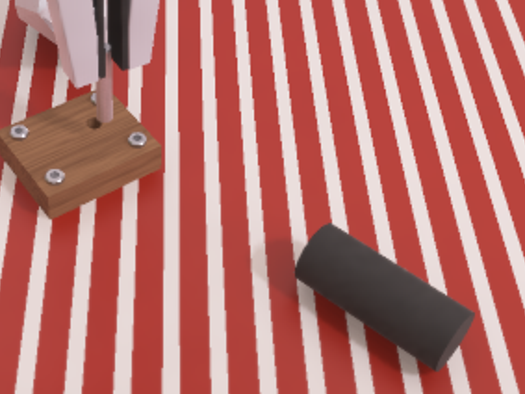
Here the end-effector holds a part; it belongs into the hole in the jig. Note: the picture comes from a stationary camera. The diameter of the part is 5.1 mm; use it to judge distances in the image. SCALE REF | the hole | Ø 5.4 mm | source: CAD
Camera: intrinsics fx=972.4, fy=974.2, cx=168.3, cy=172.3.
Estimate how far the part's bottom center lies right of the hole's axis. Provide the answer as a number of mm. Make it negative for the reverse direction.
3
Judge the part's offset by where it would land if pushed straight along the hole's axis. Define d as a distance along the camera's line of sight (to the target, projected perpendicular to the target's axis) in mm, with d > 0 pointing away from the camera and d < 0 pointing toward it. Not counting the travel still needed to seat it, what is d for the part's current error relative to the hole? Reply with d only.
-8
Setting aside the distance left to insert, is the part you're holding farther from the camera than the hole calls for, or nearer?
Nearer
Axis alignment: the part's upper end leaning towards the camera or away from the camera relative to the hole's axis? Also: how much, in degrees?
0°
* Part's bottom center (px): (104, 117)
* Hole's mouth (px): (94, 123)
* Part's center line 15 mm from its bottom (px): (103, 81)
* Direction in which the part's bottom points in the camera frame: [-0.02, 0.69, 0.72]
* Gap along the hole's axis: 9 mm
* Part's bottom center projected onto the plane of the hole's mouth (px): (105, 139)
